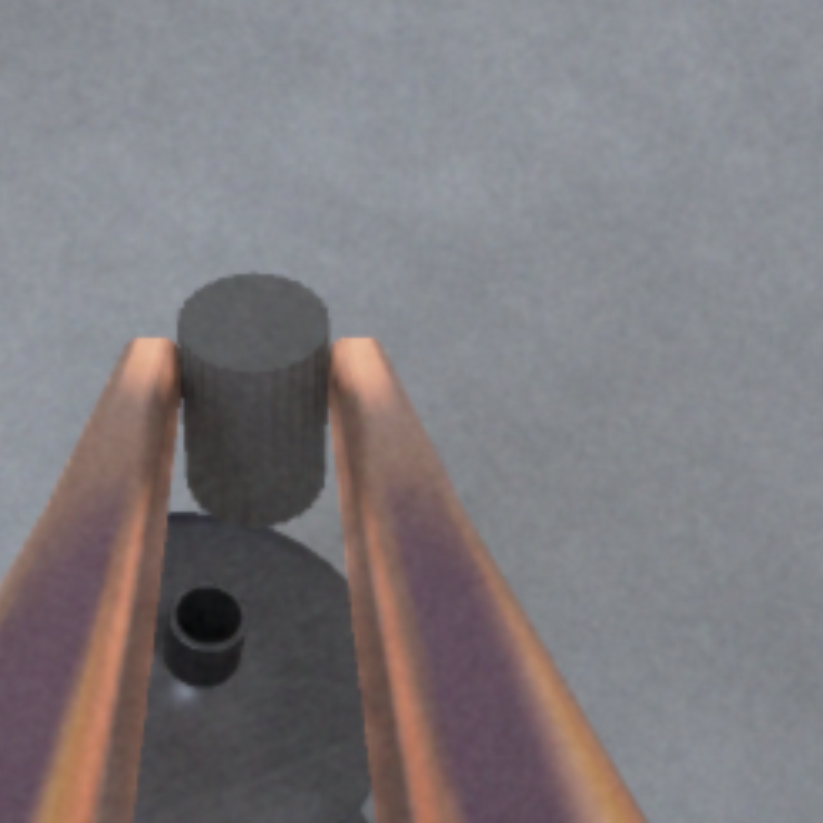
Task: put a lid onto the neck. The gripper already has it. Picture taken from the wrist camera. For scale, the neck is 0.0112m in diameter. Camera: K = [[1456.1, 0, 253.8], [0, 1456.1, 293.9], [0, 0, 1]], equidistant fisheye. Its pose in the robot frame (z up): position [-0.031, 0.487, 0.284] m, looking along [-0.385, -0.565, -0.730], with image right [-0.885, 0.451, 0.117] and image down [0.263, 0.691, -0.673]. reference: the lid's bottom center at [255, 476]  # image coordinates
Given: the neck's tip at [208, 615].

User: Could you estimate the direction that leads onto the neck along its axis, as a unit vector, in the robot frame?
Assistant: [0.00, 0.00, -1.00]
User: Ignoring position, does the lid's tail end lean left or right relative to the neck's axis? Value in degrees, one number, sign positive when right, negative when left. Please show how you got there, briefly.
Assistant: Bottom at [255, 476]
20 mm back along its center line: [254, 353]
If it were straight, that would be at [277, 371]
The difference has a component of 26.3 px left
At about 8.99 px/mm, that's 26.3 / 8.99 = 2.9 mm
Its tail end leans asin(2.9 / 20) = 8° that way, so its bottom points right
Answer: -8
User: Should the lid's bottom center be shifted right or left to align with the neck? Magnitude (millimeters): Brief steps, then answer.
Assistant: Bottom at [255, 476], neck at [208, 615]
Gap along the axis ≈ 31.3 mm
Pushed straight on, it lands at [229, 605]
Its miss has a component of 18.1 px right
Scale that way ≈ 7.25 px/mm
Offset = 18.1 / 7.25 = 2.5 mm
Answer: left, 2.5 mm
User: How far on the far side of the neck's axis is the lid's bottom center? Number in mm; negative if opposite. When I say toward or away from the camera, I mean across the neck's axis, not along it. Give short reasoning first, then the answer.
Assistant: Bottom at [255, 476], neck at [208, 615]
Gap along the axis ≈ 31.3 mm
Pushed straight on, it lands at [229, 605]
Its miss has a component of 13.0 px away from the camera
Scale that way ≈ 6.19 px/mm
Offset = 13.0 / 6.19 = 2.1 mm
Answer: 2.1
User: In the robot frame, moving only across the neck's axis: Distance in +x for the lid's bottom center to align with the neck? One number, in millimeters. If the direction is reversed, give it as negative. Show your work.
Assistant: Move right ≈ -2.5 mm, along [-0.81, 0.58, 0.00]
Move away from the camera ≈ -2.1 mm, along [-0.58, -0.81, 0.00]
x: -2.5 × -0.81 + -2.1 × -0.58 = 3.2 mm
Answer: 3.2
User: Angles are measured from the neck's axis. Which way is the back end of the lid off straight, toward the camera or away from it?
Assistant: Away from the camera, by 7°.
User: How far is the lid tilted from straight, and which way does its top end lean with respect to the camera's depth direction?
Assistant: 7 degrees, top end away from the camera
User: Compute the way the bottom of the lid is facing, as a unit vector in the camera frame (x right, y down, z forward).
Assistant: [0.01, 0.77, 0.64]
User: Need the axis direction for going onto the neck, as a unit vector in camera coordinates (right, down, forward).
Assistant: [-0.12, 0.67, 0.73]
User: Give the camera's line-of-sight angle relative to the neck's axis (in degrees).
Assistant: 30°
